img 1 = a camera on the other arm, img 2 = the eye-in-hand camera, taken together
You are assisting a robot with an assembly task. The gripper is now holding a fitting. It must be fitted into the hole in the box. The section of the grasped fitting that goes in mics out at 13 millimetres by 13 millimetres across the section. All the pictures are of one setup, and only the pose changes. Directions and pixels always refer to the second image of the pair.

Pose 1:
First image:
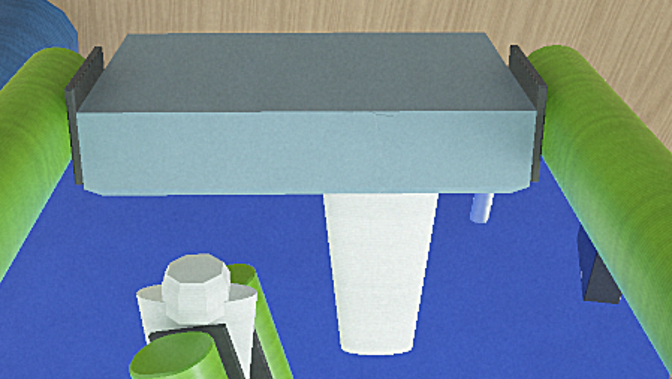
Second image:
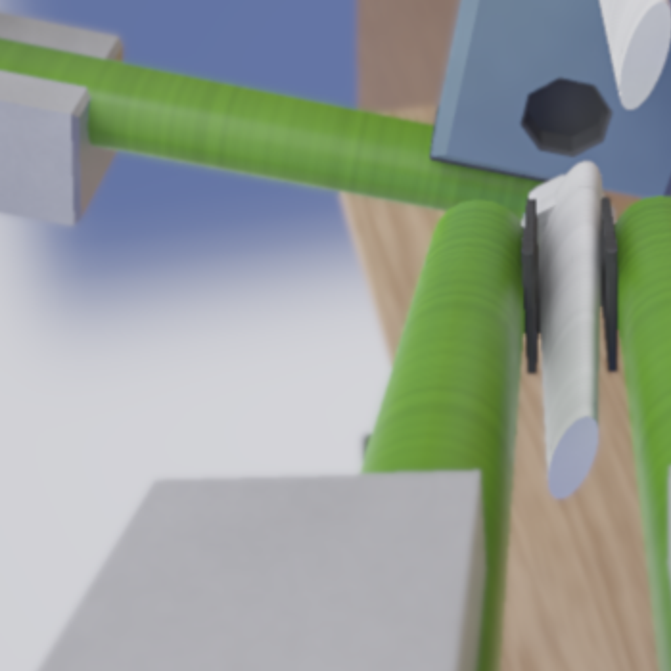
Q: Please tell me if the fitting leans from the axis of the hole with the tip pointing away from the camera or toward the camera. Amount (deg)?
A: 0°

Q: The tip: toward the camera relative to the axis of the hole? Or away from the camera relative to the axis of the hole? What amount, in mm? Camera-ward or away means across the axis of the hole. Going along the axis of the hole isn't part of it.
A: 0 mm

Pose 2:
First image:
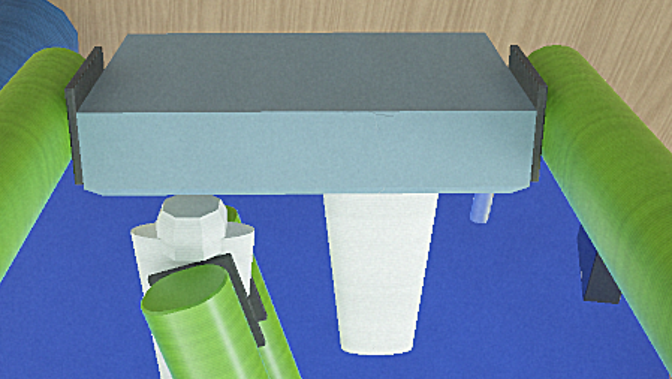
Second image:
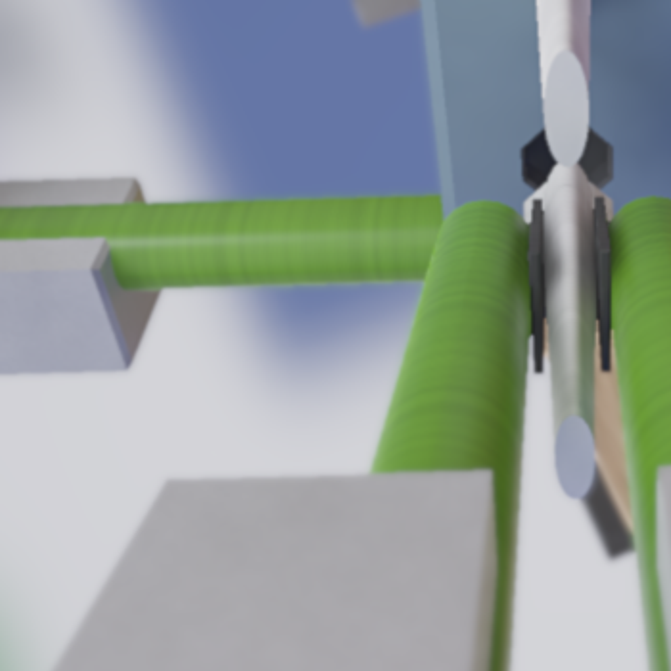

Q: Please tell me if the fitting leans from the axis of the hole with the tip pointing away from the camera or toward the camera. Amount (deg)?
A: 0°

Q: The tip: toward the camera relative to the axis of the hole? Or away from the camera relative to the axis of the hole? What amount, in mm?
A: 0 mm
